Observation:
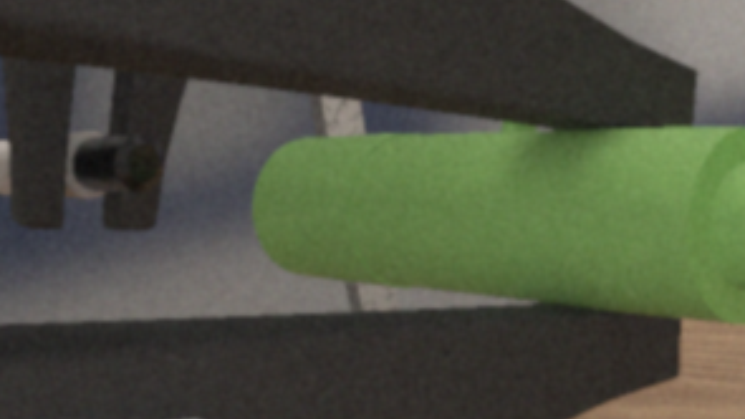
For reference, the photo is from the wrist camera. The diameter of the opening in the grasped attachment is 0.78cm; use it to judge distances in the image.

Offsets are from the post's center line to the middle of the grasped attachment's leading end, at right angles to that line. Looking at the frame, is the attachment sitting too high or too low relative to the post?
Too low

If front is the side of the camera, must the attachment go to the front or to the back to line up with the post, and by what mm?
To the front, 10 mm.
